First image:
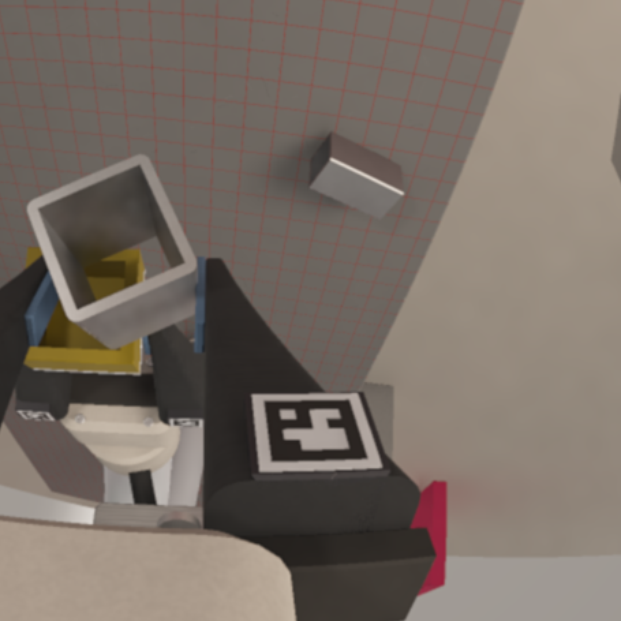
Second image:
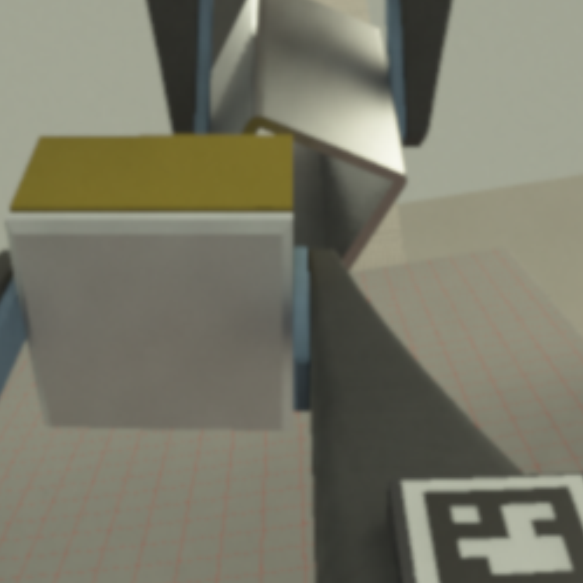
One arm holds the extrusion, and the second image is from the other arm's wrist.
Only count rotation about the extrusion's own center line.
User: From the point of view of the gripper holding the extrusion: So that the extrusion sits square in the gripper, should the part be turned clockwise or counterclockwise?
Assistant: clockwise

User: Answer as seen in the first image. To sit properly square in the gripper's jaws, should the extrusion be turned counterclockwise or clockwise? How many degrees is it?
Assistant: 25 deg clockwise

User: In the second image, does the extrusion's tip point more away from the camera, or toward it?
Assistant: toward
